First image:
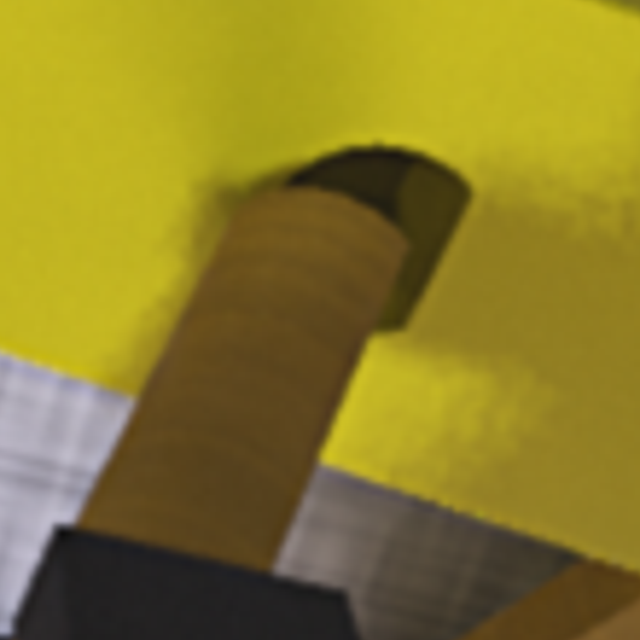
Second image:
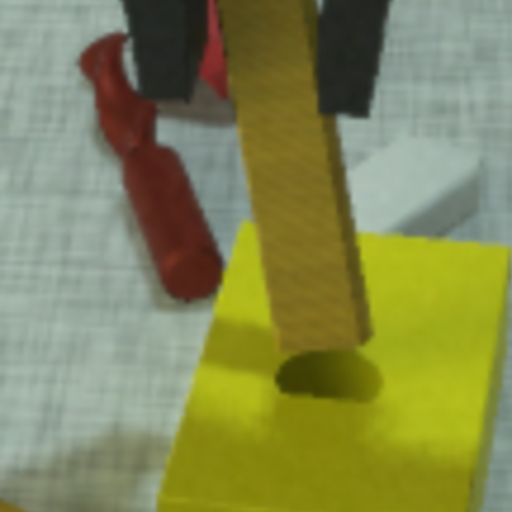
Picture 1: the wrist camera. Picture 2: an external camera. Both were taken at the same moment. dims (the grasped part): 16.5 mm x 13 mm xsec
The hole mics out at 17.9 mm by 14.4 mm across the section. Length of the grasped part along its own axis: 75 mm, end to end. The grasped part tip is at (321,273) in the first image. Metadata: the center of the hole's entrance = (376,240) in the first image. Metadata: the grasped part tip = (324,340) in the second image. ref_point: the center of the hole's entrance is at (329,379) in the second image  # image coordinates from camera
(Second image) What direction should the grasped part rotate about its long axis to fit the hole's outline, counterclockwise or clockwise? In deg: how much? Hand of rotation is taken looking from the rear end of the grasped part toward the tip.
0.0°

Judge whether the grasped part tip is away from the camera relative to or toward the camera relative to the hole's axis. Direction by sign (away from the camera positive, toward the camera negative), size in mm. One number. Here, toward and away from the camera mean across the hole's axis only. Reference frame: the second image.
4

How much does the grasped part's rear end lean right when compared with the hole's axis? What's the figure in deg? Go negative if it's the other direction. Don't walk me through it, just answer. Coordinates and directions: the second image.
-10.2

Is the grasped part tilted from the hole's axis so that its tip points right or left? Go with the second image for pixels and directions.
Right

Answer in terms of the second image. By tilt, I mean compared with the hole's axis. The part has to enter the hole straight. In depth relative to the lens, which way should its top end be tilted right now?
Toward the lens

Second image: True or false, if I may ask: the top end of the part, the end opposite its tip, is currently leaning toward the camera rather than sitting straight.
False
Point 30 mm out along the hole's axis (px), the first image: (386,485)
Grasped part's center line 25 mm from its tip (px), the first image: (219,499)
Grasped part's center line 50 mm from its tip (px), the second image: (274,54)
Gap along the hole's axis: 5 mm
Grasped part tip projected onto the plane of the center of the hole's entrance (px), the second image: (324,365)
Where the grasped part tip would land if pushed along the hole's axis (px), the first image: (321,237)

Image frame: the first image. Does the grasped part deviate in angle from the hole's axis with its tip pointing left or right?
Right

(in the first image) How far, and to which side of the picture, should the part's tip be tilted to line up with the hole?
16.8° to the left
